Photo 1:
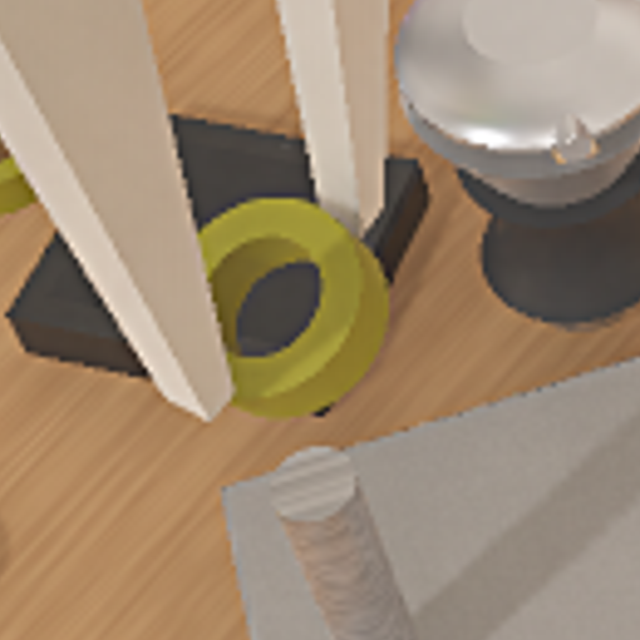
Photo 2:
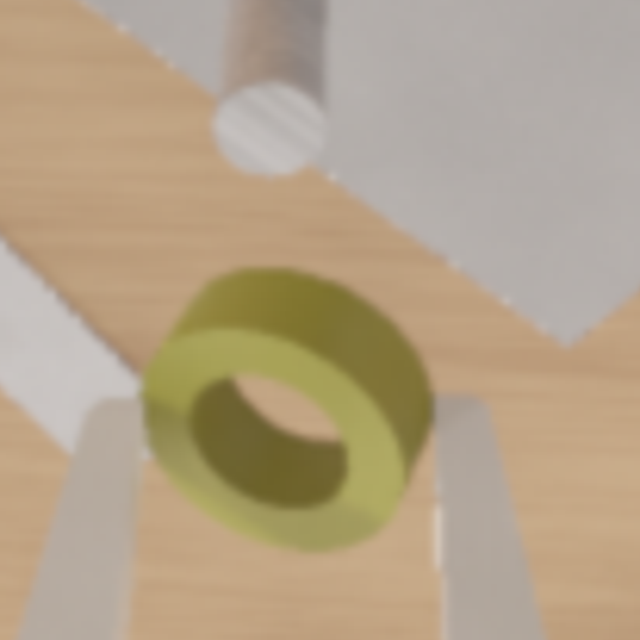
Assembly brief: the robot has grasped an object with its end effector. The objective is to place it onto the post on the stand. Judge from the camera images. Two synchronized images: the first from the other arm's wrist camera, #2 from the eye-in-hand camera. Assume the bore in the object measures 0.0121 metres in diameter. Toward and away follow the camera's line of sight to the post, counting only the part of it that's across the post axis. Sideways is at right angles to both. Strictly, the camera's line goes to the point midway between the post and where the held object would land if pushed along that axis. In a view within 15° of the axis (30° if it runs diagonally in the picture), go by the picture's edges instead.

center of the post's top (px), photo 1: x=313, y=484
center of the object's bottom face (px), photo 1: x=293, y=320
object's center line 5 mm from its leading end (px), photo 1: x=272, y=304
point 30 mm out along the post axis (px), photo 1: x=244, y=316
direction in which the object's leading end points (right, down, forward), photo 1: [0.20, 0.37, 0.91]
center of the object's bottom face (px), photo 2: x=305, y=374
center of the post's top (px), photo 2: x=269, y=130
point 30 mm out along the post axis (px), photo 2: x=255, y=380
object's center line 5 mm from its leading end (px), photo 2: x=280, y=421
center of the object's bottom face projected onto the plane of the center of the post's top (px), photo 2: x=311, y=153
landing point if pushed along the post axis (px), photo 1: x=350, y=468
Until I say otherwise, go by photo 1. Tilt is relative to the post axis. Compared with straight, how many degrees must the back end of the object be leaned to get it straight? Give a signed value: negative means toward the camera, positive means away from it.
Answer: +12°
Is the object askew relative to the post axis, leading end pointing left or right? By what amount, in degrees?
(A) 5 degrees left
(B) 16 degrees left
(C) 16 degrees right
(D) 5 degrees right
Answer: C
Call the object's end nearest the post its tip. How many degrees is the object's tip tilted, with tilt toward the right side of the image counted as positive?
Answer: 16°
